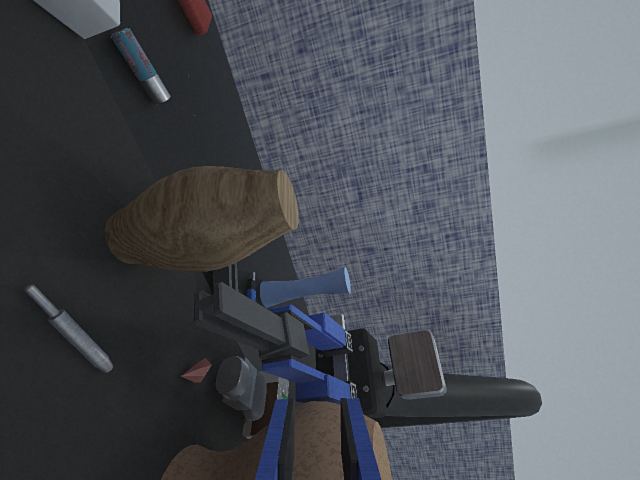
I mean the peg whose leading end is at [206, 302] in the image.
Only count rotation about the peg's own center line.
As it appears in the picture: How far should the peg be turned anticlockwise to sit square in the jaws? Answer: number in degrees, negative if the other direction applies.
-10
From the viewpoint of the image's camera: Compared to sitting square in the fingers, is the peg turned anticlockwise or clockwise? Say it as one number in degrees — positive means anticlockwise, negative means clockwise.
10
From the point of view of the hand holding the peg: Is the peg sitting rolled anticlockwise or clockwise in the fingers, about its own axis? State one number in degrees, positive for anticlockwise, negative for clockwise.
-10
